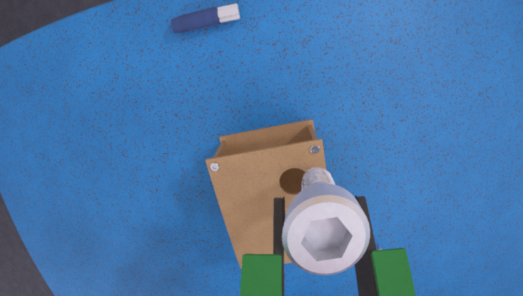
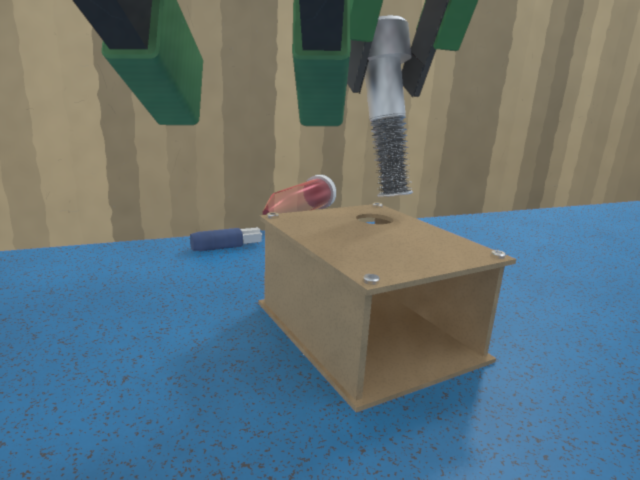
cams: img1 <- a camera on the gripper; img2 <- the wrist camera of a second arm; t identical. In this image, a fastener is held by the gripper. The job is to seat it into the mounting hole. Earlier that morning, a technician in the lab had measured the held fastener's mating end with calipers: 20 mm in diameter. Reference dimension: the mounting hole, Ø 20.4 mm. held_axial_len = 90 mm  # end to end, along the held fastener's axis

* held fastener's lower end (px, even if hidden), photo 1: (317, 181)
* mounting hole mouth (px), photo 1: (294, 181)
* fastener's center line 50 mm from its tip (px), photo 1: (321, 205)
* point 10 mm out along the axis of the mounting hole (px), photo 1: (295, 188)
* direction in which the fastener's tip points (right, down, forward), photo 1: [0.15, -0.11, 0.98]
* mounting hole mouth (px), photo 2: (374, 218)
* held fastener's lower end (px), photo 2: (395, 195)
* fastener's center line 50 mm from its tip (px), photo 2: (386, 102)
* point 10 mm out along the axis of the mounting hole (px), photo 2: (376, 200)
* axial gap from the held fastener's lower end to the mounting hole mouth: 11 mm
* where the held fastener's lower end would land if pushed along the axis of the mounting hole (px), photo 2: (393, 215)
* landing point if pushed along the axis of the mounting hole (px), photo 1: (315, 174)

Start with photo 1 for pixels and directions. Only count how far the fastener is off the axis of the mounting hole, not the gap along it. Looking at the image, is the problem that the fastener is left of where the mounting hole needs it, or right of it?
It's right of it.

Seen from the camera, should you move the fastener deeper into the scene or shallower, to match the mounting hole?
Deeper

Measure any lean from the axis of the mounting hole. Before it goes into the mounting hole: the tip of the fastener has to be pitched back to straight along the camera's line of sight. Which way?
Toward the lens

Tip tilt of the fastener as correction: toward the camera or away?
As correction, the tip should be tilted 15° toward the camera.

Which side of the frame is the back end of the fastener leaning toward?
Left

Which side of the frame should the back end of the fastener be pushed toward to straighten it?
Right

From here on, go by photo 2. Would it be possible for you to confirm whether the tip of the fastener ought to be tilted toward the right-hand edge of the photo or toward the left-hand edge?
It ought to be tilted toward the left-hand edge.

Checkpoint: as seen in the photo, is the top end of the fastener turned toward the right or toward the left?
left
